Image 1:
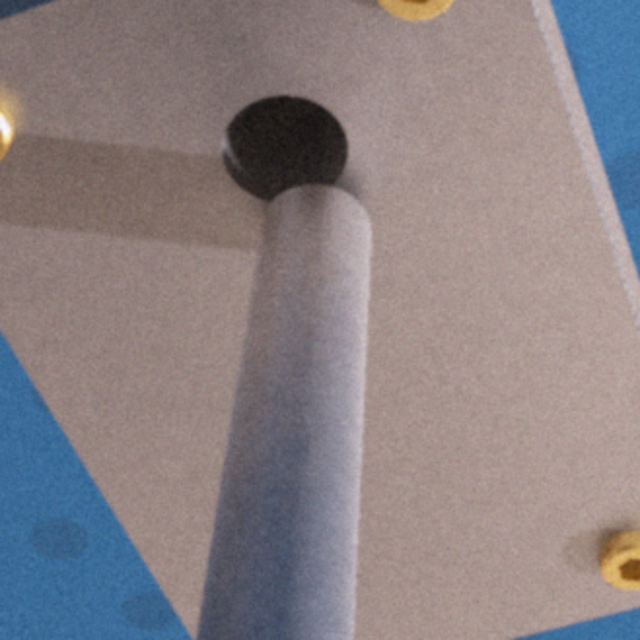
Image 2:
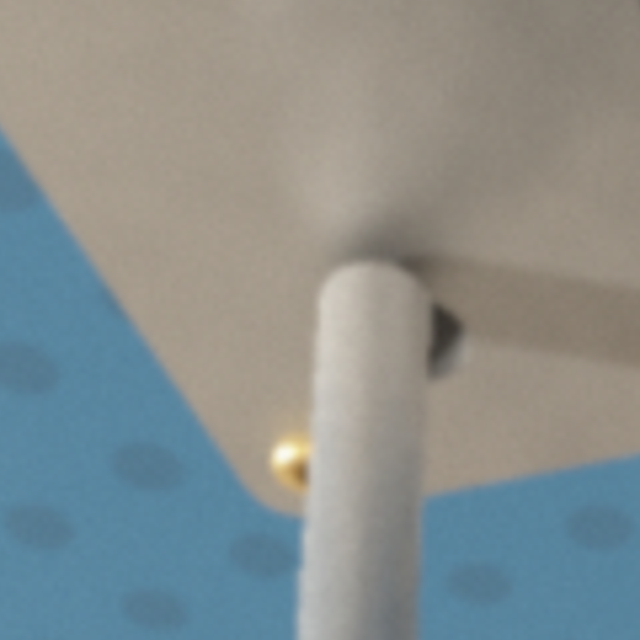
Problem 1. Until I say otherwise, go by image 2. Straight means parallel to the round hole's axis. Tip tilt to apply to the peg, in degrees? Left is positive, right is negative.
-4°
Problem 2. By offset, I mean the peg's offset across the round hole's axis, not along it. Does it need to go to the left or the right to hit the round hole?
right
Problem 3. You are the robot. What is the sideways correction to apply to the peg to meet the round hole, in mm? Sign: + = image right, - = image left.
+2.5 mm
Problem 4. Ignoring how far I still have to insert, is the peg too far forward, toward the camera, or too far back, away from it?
It's too far forward.
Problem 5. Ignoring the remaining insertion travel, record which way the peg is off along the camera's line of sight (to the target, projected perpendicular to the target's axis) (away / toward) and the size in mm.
Toward, 4.2 mm
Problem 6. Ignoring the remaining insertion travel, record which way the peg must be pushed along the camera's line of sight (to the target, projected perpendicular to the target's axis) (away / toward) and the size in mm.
Away, 4.2 mm
